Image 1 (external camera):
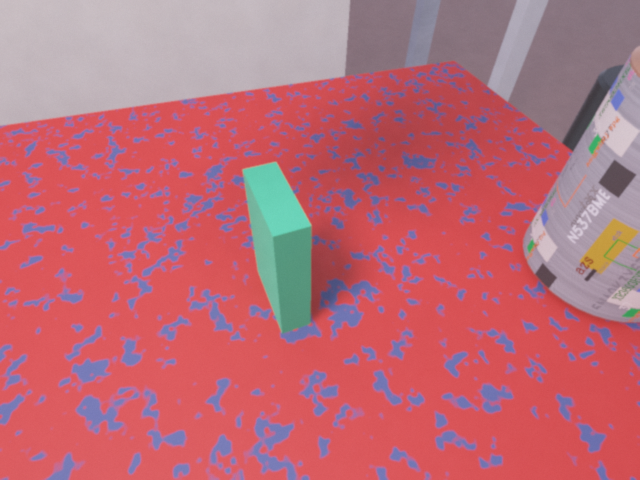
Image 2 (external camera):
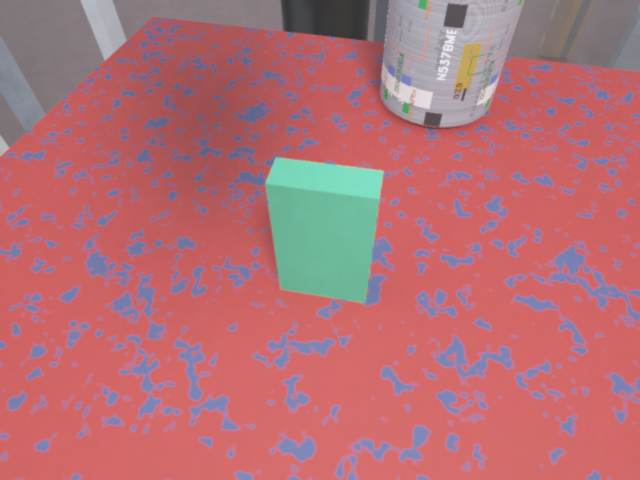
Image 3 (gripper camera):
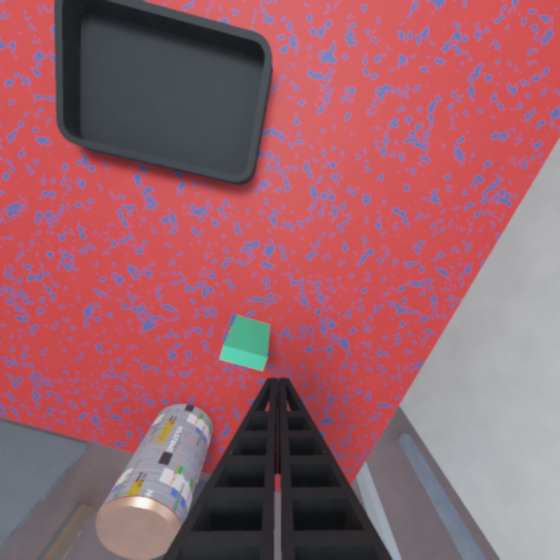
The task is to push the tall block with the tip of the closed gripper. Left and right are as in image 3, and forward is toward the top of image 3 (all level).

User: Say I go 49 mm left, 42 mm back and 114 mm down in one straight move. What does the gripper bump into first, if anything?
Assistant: The tall block
